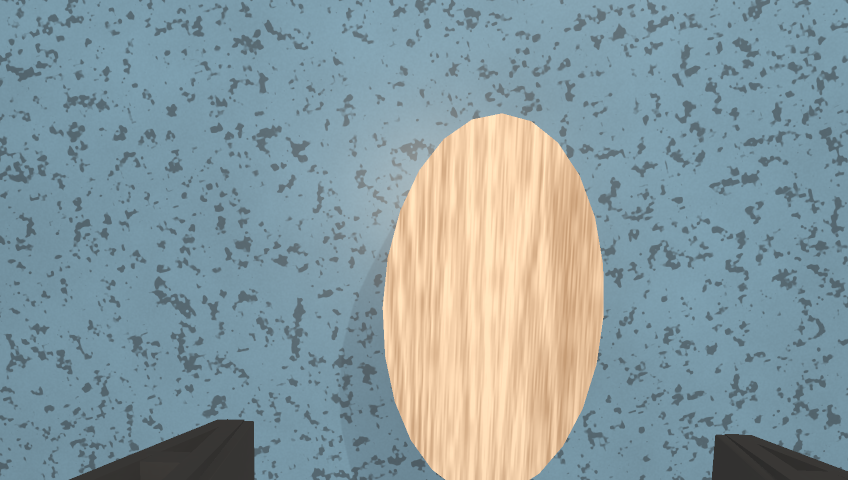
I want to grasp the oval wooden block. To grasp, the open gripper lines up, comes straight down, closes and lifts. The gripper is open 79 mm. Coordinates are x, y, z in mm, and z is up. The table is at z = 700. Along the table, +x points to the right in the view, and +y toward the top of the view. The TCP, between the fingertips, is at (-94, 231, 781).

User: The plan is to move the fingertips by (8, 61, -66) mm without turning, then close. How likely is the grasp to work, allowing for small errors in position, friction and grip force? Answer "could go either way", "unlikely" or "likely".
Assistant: could go either way

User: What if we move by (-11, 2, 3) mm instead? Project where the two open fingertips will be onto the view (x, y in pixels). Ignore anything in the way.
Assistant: (181, 457) and (651, 471)

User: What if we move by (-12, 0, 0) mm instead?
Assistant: (185, 457) and (640, 471)

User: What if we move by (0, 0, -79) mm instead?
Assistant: (334, 334) and (585, 341)

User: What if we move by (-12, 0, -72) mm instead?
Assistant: (289, 340) and (549, 347)
